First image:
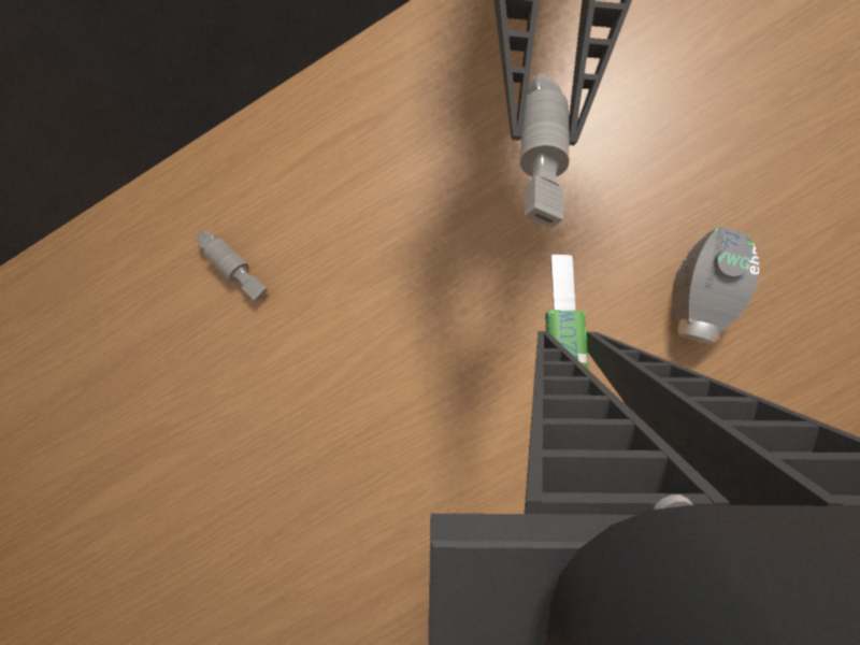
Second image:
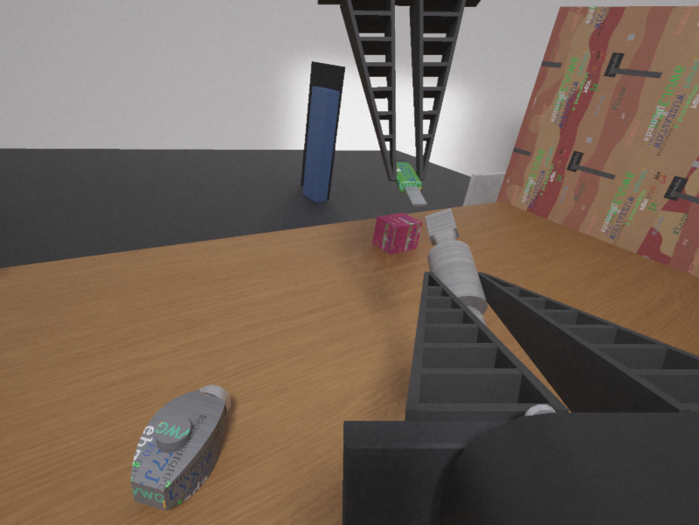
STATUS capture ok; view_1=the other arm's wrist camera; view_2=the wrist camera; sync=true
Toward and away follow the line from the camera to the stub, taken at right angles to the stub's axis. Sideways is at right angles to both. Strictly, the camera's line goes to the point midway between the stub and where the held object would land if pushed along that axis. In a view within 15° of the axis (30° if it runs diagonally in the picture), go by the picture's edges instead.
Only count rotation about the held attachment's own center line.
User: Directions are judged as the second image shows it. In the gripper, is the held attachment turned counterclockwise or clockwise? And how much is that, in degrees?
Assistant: 25° counterclockwise
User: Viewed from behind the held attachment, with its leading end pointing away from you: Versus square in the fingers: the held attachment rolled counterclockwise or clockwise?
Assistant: Counterclockwise
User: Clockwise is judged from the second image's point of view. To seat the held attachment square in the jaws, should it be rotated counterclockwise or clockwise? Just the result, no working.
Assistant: Clockwise
